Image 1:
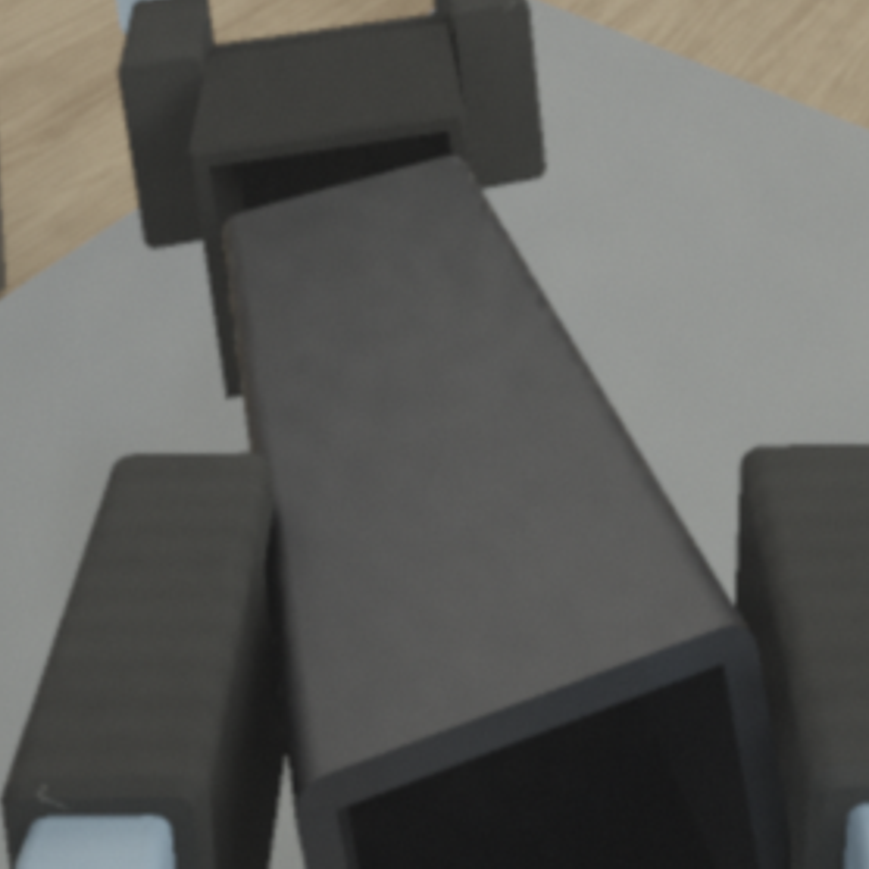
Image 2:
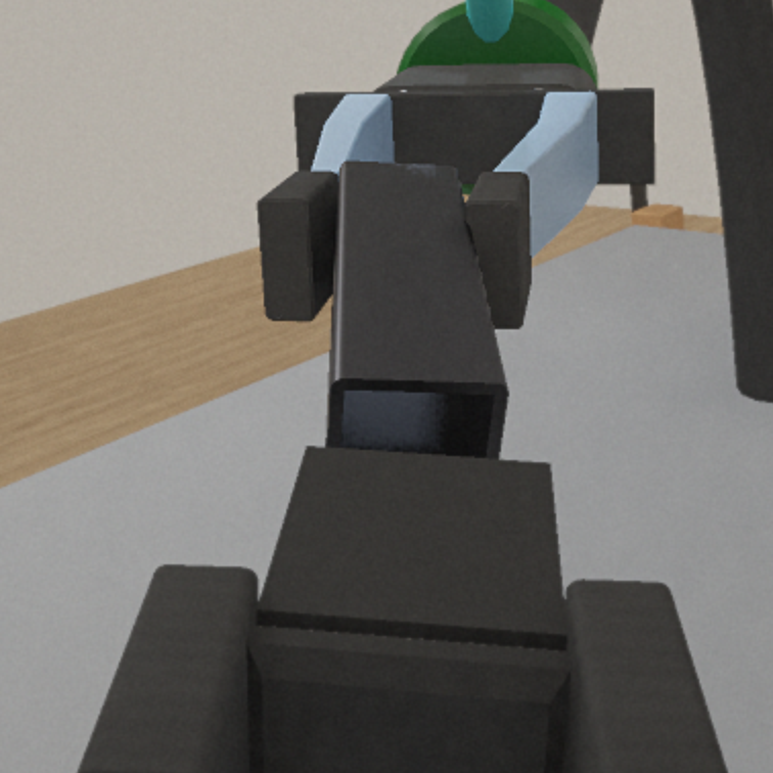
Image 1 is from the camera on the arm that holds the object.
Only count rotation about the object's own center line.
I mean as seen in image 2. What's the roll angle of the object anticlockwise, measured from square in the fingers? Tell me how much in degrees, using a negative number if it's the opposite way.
-10
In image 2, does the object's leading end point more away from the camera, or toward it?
Toward
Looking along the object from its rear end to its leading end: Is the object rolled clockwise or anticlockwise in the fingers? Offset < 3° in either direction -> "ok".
Anticlockwise
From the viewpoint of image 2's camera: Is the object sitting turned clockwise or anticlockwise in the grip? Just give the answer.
Clockwise
